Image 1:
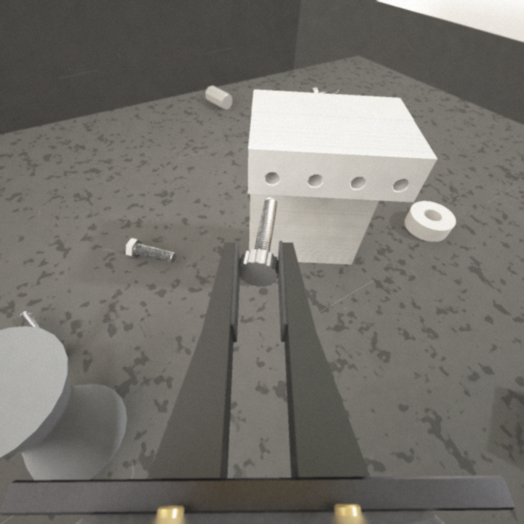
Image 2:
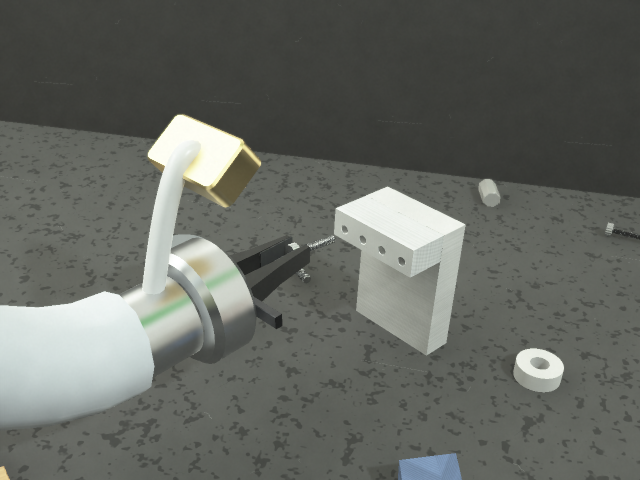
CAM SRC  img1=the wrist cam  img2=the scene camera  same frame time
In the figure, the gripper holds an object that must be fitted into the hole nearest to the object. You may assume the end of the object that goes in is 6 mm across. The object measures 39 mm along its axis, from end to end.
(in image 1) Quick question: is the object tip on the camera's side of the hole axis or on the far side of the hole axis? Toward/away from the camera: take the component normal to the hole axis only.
far side
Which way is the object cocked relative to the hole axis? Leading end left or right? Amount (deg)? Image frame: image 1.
right, 6.5°
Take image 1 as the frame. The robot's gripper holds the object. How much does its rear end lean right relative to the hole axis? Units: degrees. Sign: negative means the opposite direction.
-6.5
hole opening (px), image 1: x=272, y=178
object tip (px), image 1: x=270, y=202
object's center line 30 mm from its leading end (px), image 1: x=261, y=255
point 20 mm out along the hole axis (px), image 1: x=272, y=208
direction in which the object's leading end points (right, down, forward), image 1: [0.14, -0.76, 0.63]
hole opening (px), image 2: x=344, y=229
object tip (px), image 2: x=333, y=239
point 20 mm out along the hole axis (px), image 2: x=325, y=238
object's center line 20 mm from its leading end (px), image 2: x=311, y=246
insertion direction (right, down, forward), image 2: [0.73, -0.32, 0.61]
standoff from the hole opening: 11 mm
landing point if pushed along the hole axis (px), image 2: x=343, y=234
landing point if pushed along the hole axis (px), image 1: x=270, y=186
